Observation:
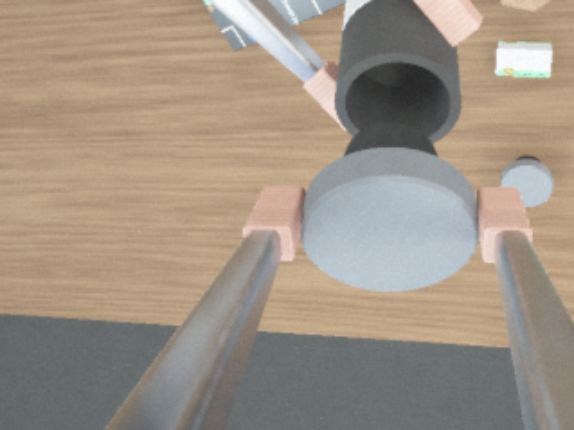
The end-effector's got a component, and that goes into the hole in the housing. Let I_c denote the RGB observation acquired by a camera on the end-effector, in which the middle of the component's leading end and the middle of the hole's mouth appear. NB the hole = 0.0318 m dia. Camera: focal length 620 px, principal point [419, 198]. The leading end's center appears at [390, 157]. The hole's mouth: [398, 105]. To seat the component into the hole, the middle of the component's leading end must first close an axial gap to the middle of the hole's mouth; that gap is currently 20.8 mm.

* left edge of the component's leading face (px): [345, 157]
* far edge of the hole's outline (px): [397, 144]
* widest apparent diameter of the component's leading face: 90 px
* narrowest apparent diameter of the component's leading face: 66 px
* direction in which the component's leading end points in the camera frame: [-0.03, -0.73, 0.69]
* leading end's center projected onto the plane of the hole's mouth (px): [392, 109]
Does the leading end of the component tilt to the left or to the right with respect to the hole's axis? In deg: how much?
left, 1°
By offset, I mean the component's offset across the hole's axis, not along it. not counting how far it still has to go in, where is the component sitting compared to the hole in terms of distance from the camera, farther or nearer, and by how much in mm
farther, 1.4 mm
